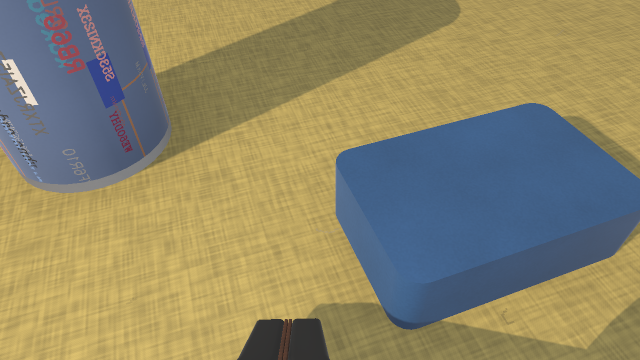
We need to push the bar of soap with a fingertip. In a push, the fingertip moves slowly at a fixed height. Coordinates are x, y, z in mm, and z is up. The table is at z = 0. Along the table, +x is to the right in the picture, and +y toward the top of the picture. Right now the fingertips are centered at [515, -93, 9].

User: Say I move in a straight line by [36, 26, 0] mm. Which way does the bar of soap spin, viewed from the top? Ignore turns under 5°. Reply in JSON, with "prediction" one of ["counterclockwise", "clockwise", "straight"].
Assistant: {"prediction": "straight"}

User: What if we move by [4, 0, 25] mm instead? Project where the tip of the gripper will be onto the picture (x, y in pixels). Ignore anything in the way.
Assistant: [298, 291]

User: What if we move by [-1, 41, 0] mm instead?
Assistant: [291, 224]

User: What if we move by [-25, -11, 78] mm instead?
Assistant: [67, 157]

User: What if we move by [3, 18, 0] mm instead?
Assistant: [300, 284]

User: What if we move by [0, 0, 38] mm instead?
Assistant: [277, 261]
